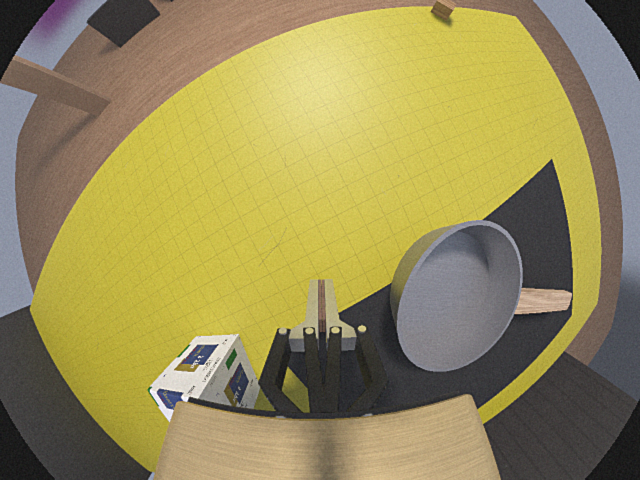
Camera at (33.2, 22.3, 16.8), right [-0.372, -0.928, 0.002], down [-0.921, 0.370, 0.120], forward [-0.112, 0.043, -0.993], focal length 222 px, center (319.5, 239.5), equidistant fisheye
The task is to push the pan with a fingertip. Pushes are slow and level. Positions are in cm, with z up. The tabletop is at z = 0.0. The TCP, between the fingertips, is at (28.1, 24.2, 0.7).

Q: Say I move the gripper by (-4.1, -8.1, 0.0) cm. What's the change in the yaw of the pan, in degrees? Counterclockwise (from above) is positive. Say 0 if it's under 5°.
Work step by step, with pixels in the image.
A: The push goes from (321, 286) to (428, 291).
In the image, it goes mostly right.
The center of mass is at (466, 294). Projected to the push's height, it's at (461, 291).
The push's line passes through the center of mass.
Pushing right, through the center of mass, slides it with almost no turn.
Answer: 0

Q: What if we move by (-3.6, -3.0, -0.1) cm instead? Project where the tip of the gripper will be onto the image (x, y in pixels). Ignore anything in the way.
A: (371, 310)

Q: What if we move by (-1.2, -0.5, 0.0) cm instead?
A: (333, 297)

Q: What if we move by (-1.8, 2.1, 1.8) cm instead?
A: (303, 325)

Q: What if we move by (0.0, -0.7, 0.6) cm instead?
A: (330, 285)

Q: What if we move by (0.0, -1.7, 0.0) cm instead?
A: (342, 277)
